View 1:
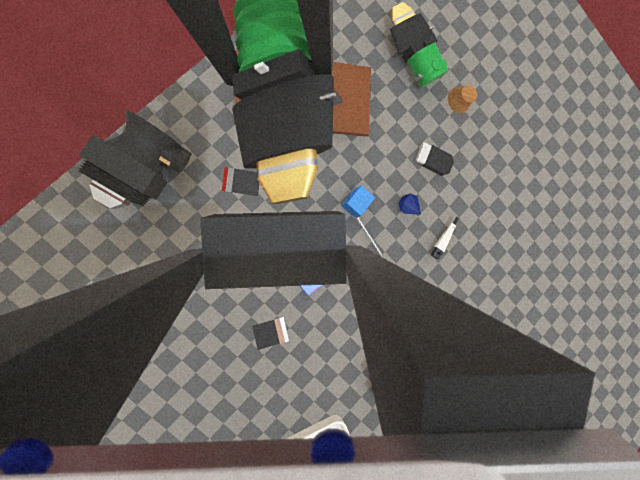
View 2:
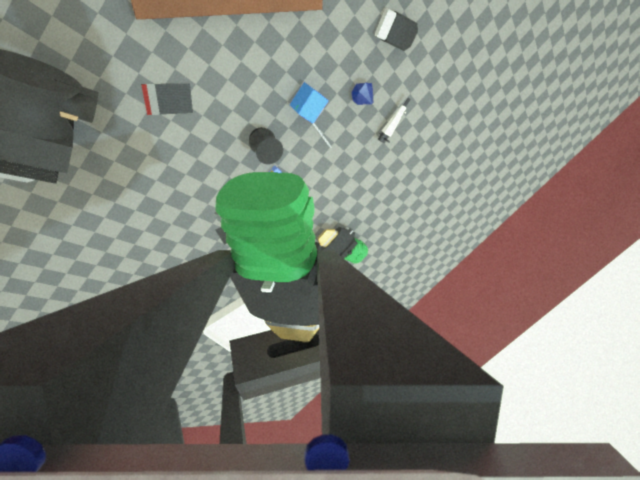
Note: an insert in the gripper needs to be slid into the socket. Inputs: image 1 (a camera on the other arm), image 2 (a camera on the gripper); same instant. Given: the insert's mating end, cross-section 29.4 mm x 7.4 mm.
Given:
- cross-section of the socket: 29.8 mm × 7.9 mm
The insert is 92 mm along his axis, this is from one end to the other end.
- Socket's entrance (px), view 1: (286, 213)
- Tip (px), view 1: (289, 200)
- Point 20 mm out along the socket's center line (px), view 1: (285, 166)
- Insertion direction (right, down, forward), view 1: [0.02, 0.99, 0.14]
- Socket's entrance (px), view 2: (294, 345)
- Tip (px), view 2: (295, 336)
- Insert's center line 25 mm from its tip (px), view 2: (287, 306)
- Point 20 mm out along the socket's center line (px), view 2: (292, 329)
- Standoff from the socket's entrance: 5.5 mm
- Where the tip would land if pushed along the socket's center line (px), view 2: (295, 340)
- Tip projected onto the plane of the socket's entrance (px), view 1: (289, 213)
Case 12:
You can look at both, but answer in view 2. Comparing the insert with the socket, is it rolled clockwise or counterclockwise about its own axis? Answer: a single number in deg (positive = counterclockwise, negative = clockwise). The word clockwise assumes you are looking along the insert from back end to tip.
-28
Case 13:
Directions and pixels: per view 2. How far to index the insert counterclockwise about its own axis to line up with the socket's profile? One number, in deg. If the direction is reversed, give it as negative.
+28
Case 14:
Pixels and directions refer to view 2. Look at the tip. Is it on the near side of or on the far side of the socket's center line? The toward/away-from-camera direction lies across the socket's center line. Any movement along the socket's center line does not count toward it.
Far side
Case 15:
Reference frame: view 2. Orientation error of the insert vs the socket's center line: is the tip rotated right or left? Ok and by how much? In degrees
Right, 5°
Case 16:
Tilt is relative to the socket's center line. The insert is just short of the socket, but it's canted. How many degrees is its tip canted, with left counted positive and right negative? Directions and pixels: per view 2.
-5°
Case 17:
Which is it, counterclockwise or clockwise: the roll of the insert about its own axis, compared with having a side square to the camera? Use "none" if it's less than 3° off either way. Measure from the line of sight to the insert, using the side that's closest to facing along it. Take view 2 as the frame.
Clockwise
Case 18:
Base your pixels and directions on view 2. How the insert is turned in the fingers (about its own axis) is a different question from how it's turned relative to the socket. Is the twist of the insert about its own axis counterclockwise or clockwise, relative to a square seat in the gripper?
Clockwise
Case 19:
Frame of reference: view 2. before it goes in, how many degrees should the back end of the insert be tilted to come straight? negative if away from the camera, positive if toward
+13°
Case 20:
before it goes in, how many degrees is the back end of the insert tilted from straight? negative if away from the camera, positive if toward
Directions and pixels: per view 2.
-13°
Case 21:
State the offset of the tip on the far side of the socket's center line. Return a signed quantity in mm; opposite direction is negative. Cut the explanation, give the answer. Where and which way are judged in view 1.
+2.4
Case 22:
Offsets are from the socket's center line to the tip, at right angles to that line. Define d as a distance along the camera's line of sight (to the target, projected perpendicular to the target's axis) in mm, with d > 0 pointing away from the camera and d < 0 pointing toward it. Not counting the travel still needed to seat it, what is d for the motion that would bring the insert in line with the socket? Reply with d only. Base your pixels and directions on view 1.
-2.4
